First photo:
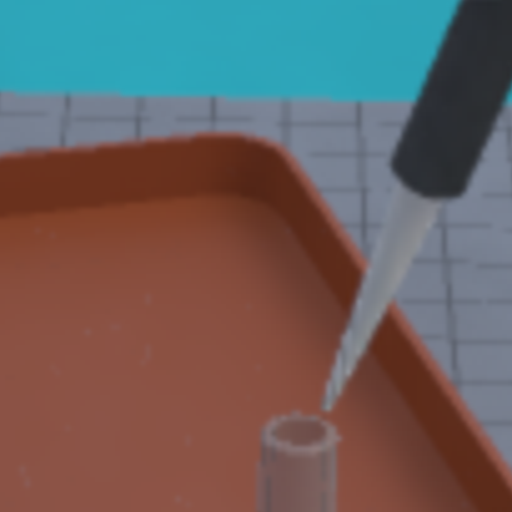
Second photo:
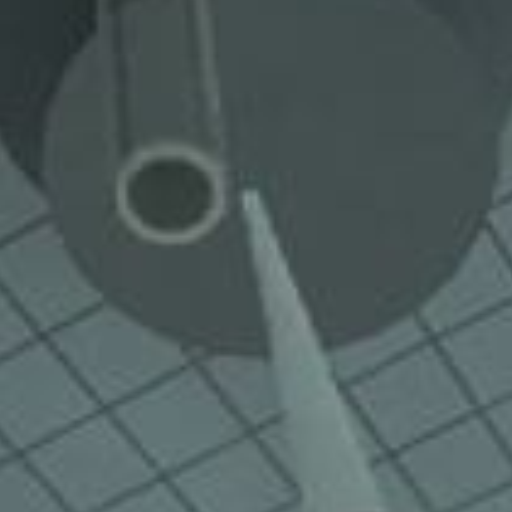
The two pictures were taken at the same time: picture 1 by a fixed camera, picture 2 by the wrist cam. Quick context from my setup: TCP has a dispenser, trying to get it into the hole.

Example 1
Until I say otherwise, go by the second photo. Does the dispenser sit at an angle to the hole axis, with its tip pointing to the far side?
No

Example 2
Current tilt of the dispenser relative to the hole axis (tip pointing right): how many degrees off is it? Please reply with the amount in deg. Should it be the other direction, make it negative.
-8

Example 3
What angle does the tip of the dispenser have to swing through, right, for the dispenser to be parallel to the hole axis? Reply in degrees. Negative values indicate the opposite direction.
8
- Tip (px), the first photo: (325, 408)
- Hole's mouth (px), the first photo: (299, 431)
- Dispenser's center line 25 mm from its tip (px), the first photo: (393, 254)
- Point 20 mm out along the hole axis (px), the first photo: (305, 299)
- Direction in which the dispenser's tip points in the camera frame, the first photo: [-0.30, 0.82, 0.49]
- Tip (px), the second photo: (249, 196)
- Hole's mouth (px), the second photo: (170, 195)
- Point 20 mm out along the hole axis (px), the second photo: (183, 339)
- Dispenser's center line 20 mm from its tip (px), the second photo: (306, 385)
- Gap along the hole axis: 0 mm
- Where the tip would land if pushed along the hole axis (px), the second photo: (249, 194)
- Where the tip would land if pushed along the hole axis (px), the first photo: (325, 410)

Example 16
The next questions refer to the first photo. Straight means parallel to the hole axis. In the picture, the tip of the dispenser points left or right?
left

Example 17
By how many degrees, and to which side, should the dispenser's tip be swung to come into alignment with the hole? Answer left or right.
19 degrees, right

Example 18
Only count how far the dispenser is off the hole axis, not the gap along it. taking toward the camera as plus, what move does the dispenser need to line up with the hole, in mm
+6 mm
